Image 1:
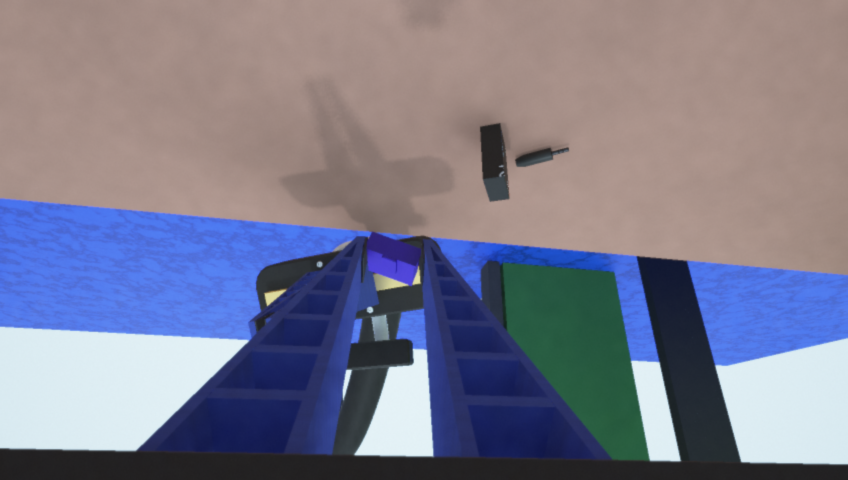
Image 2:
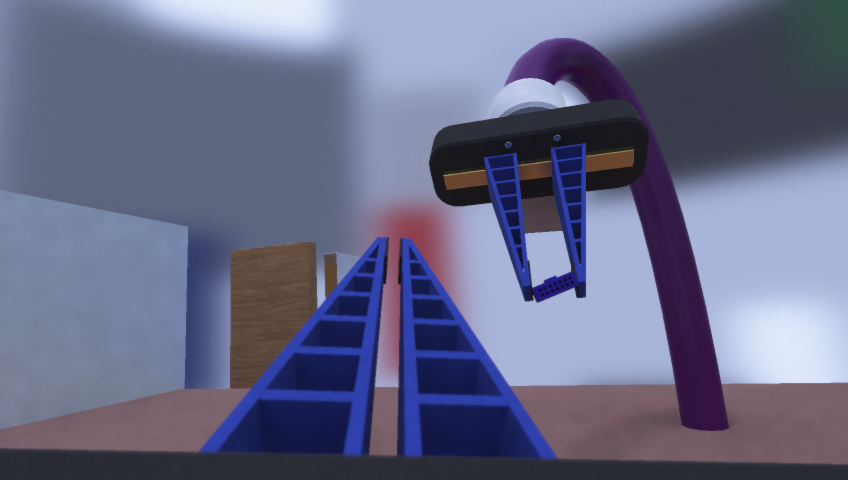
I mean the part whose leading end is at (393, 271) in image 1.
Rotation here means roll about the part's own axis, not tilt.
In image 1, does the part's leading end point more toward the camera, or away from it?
Away

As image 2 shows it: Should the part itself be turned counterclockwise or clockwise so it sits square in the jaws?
Clockwise
